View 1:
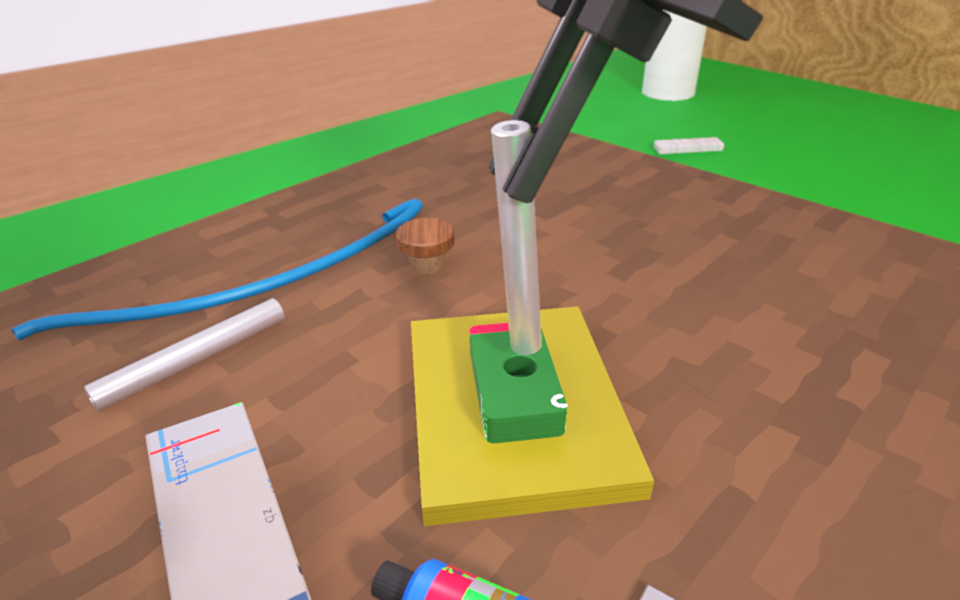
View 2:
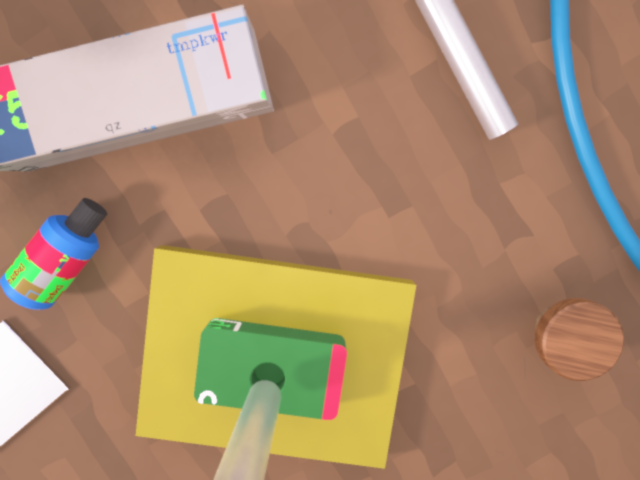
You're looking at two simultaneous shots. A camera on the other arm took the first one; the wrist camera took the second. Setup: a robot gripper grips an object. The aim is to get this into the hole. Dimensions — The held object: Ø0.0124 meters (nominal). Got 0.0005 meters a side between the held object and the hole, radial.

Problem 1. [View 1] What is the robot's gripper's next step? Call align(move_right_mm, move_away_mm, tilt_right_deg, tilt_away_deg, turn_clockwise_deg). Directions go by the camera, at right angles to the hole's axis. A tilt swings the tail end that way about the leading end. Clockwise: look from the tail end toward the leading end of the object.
align(-2.1, -0.6, 4, 2, 0)
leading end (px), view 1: (526, 344)
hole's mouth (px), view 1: (520, 365)
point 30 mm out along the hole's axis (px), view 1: (521, 304)
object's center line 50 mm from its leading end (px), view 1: (518, 235)
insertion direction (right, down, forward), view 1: [0.01, 0.82, 0.57]
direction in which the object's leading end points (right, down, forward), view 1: [0.09, 0.80, 0.59]
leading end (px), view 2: (264, 396)
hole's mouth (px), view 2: (268, 379)
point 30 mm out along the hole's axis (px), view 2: (258, 416)
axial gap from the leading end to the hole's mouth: 10 mm
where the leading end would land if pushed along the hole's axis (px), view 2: (267, 384)
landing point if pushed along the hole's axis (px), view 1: (525, 364)
